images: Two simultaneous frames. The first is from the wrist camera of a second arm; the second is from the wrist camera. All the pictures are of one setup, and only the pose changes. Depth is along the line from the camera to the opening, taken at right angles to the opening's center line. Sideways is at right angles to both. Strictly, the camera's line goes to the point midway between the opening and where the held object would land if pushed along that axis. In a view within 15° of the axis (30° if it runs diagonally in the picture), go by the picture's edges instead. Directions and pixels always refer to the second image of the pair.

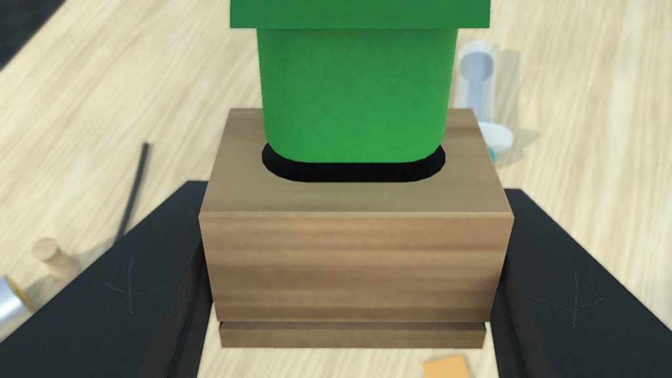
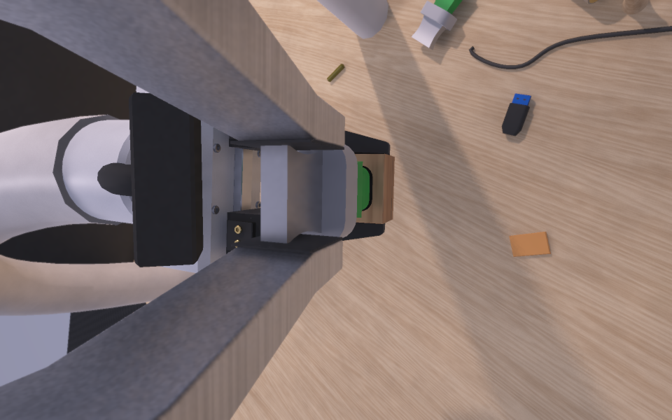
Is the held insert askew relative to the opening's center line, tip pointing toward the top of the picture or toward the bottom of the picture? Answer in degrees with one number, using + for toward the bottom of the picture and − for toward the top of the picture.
0
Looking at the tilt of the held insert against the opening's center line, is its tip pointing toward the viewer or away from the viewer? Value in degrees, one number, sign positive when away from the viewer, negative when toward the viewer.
0
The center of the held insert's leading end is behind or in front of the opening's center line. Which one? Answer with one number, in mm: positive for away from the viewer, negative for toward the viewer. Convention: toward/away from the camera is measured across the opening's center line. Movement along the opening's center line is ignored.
0.0
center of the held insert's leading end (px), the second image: (359, 188)
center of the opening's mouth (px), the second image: (360, 188)

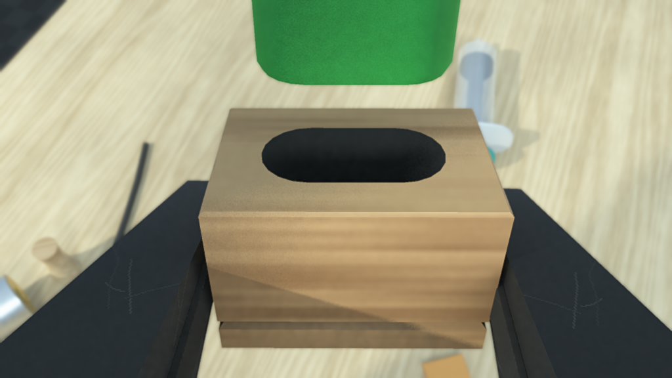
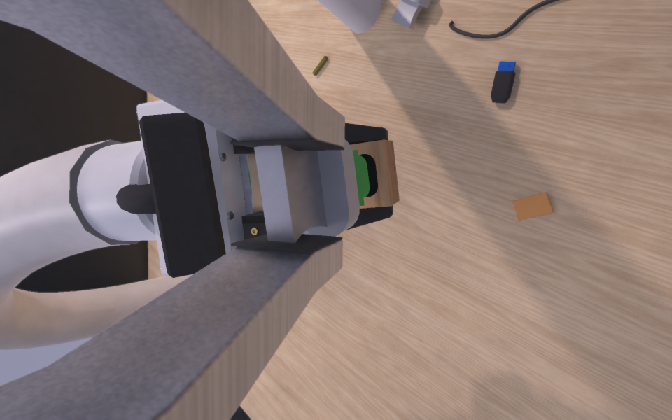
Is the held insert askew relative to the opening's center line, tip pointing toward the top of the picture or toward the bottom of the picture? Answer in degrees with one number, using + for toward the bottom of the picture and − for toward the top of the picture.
0
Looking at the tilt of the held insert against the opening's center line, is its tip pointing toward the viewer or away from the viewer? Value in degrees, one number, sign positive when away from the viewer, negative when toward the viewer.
0
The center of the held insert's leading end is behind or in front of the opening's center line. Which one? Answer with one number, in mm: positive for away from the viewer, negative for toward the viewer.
0.2
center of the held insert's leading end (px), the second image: (358, 176)
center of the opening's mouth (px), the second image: (365, 175)

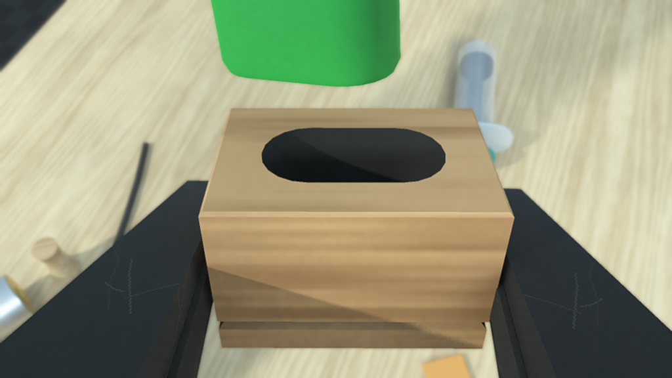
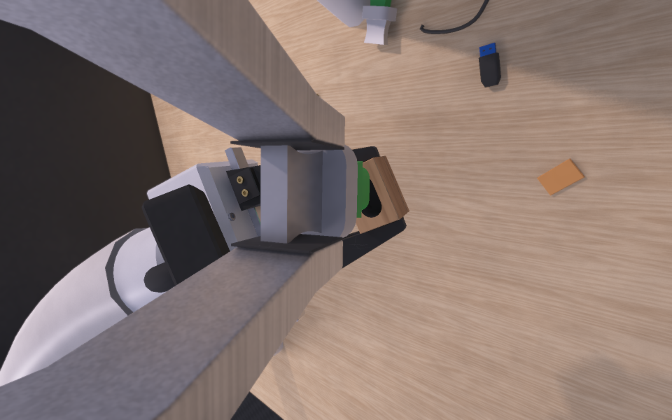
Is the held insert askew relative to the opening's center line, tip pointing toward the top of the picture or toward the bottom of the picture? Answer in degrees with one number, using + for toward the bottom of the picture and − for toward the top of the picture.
5
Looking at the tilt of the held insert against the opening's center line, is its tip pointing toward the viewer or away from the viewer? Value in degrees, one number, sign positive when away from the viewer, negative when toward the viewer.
5
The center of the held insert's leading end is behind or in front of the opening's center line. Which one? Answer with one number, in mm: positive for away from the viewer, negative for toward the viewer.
-2.2
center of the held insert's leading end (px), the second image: (359, 188)
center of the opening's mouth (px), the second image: (366, 196)

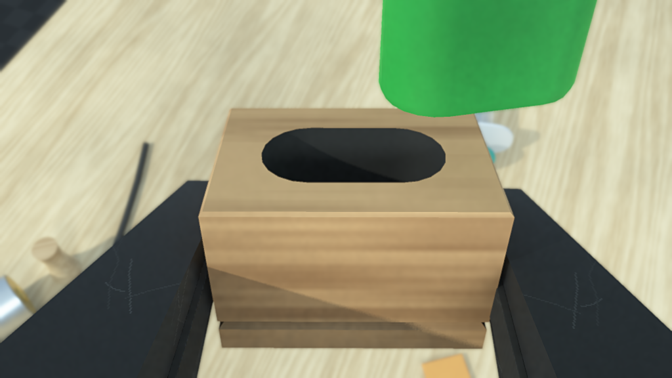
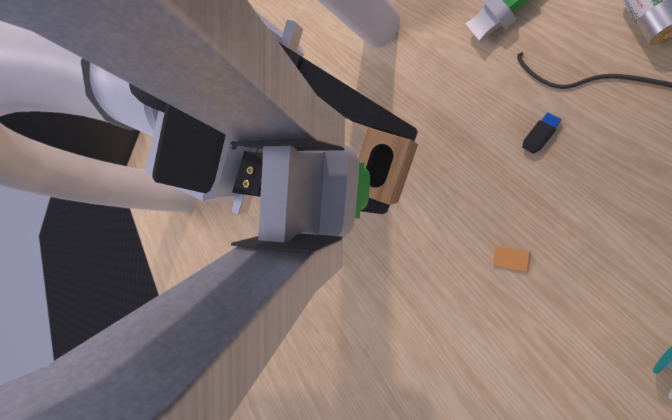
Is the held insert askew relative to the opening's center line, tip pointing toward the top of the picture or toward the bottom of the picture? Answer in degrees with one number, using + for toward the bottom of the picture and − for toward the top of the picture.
0
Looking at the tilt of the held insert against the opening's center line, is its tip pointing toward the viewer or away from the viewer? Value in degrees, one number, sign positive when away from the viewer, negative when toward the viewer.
0
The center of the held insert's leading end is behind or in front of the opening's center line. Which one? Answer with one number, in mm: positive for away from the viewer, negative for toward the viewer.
6.3
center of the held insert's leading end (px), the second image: (359, 188)
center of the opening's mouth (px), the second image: (378, 165)

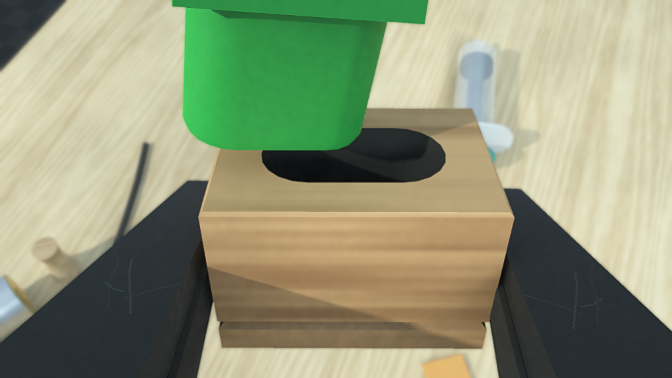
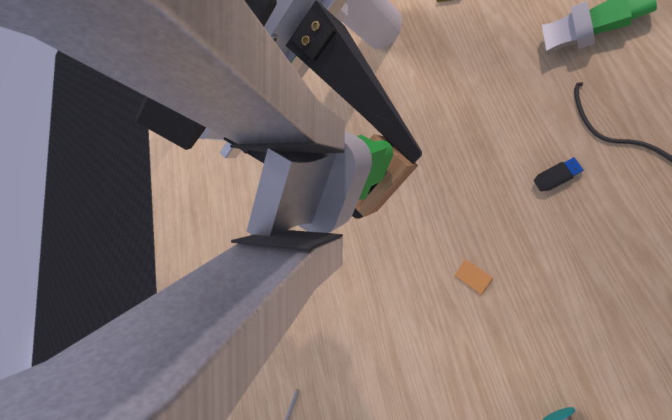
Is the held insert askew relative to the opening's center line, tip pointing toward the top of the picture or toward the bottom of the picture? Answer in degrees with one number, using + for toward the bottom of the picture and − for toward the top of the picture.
-7
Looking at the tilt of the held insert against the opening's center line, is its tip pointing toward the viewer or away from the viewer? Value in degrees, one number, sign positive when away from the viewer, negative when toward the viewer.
-7
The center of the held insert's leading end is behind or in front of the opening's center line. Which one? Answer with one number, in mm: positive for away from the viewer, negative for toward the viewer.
-6.9
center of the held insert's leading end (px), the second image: (378, 162)
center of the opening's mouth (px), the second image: (368, 176)
